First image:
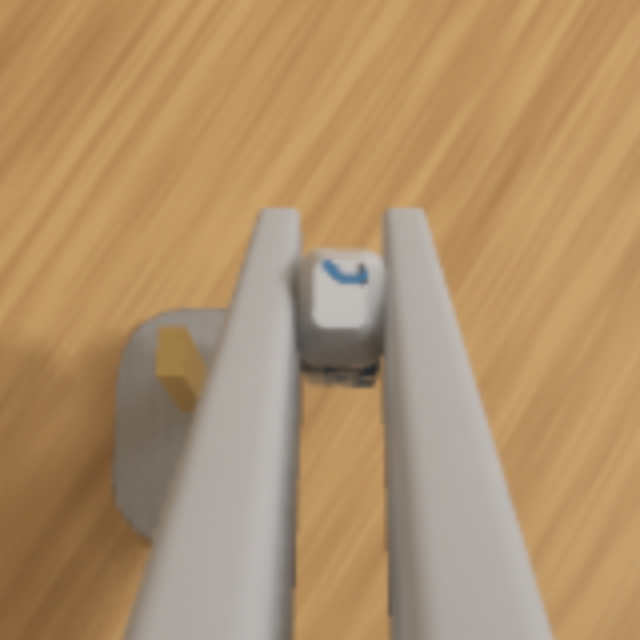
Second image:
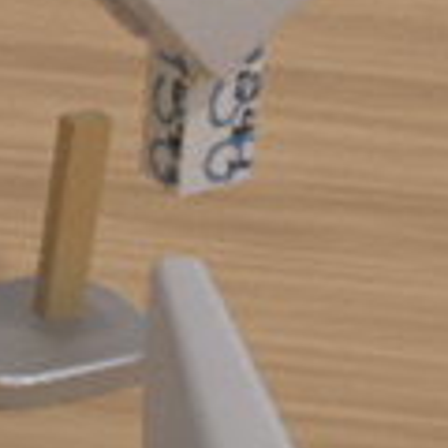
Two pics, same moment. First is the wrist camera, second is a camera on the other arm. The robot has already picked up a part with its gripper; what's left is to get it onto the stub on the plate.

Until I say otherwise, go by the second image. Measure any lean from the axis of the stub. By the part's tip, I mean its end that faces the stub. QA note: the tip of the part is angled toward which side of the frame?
Right
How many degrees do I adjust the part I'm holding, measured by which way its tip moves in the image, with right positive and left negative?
-5°
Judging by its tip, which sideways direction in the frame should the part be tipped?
Left
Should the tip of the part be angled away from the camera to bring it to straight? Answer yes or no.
no
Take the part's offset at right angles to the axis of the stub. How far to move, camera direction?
13 mm away from the camera.
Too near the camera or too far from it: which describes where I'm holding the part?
Too near the camera.
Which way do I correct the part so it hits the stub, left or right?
left
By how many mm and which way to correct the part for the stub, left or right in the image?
12 mm left
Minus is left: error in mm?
12 mm
